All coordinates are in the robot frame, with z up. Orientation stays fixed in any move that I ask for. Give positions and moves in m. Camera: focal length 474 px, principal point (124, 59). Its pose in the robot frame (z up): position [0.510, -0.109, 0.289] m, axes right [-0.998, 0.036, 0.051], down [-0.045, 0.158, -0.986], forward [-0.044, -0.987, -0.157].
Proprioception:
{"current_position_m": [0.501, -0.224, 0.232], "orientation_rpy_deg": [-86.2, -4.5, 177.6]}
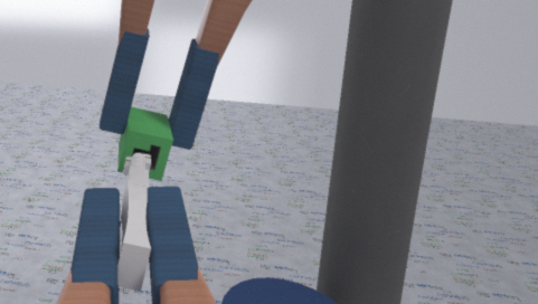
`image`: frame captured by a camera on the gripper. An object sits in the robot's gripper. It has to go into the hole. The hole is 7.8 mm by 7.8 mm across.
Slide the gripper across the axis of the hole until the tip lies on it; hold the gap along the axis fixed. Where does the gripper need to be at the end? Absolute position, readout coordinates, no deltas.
[0.498, -0.224, 0.233]
